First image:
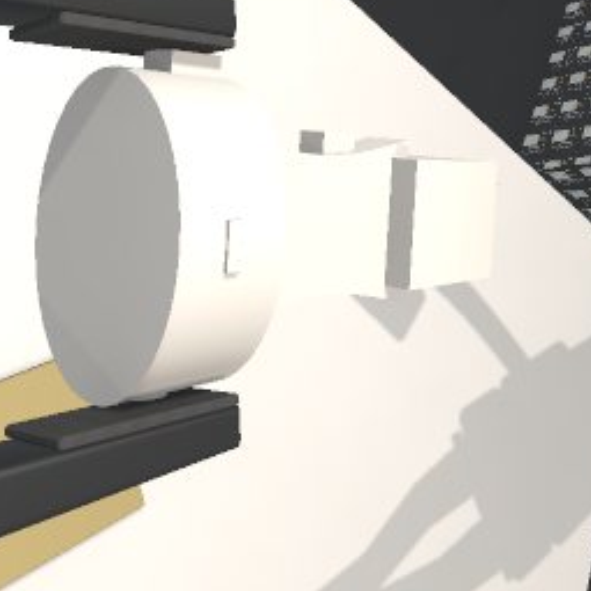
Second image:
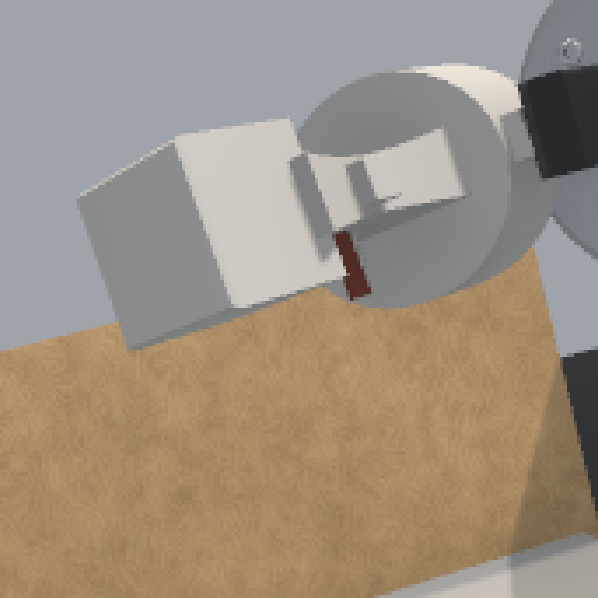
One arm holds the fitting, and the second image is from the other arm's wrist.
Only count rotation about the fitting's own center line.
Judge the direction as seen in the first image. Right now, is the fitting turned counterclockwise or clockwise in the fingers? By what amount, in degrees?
7° clockwise
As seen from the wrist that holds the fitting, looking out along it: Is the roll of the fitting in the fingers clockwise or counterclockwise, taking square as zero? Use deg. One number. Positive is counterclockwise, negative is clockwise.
-7
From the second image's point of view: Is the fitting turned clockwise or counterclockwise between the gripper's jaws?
counterclockwise
